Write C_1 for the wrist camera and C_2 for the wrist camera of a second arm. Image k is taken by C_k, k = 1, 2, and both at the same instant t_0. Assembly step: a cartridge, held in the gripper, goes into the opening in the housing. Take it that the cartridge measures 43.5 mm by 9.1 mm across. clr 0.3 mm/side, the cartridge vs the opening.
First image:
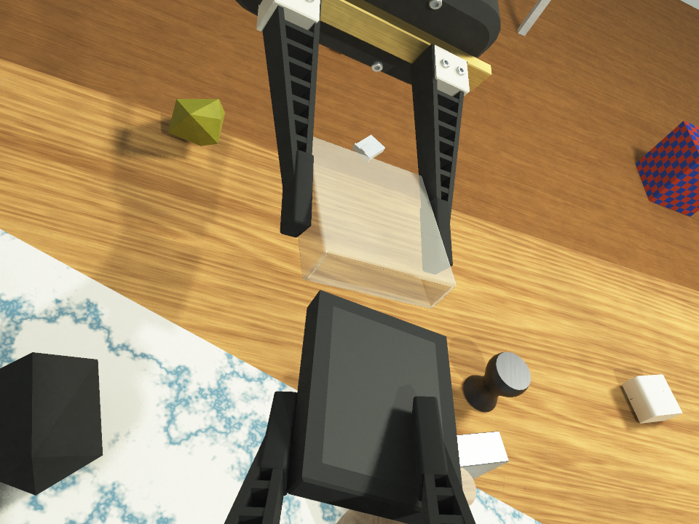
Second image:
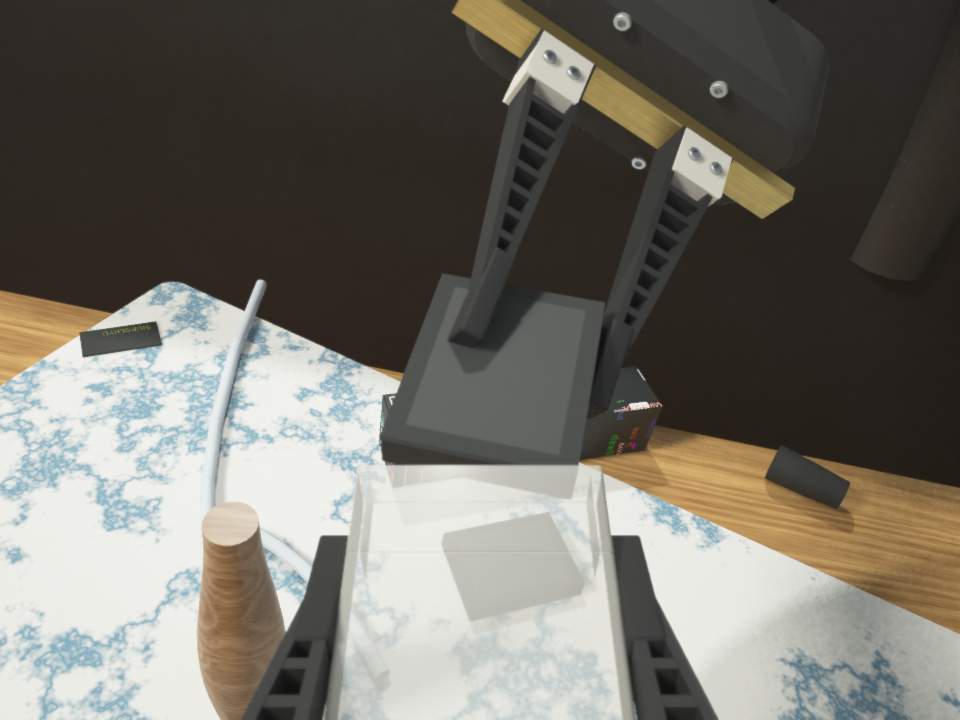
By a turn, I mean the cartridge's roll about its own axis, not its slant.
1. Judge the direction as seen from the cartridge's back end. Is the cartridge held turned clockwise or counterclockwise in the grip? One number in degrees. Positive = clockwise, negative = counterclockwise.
26.8
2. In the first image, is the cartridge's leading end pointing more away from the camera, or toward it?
Away
